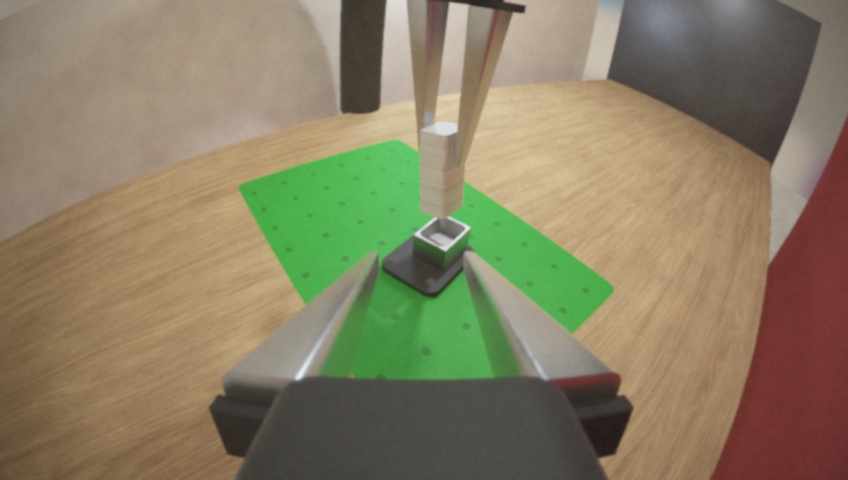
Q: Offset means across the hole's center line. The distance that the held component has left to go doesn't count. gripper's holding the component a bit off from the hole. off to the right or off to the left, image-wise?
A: to the left
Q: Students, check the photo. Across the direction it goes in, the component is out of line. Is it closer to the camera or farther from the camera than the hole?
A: Farther
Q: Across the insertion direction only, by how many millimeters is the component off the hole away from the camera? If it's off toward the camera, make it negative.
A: +3 mm
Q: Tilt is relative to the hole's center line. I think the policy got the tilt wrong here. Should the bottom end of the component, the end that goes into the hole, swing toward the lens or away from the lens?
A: away
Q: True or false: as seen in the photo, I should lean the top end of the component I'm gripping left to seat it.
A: False
